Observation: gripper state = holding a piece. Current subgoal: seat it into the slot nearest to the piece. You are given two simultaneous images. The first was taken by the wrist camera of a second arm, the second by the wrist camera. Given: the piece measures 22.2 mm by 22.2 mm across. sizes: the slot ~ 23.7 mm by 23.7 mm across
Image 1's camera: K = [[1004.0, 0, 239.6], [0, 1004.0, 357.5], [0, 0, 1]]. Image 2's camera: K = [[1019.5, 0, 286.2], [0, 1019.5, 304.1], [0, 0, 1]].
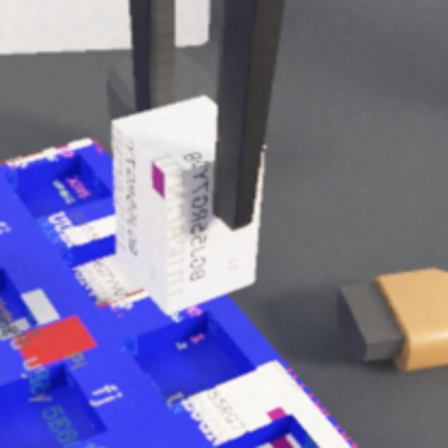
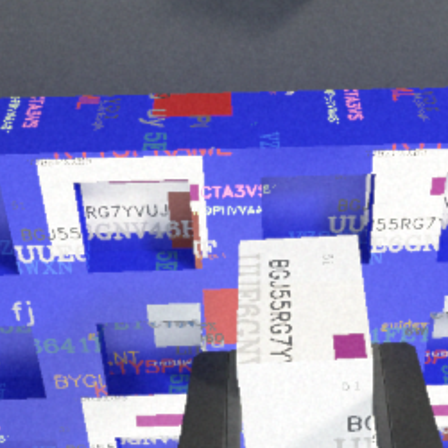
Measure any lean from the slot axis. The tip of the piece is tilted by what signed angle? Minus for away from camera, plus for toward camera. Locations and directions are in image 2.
-2°
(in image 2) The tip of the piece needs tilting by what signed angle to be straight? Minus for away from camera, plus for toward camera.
+2°
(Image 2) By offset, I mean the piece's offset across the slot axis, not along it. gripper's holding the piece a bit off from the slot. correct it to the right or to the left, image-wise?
to the right
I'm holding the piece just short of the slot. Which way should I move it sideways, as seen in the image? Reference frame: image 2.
Right.
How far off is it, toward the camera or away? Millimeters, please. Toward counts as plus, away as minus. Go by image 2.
+1.7 mm
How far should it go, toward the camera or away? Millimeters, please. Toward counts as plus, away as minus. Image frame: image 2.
-1.7 mm
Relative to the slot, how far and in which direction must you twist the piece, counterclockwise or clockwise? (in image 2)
Twist it 3° clockwise.
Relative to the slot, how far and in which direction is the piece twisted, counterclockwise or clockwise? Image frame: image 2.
It's twisted 3° counterclockwise.
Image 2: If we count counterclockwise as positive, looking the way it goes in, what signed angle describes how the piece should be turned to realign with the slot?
-3°
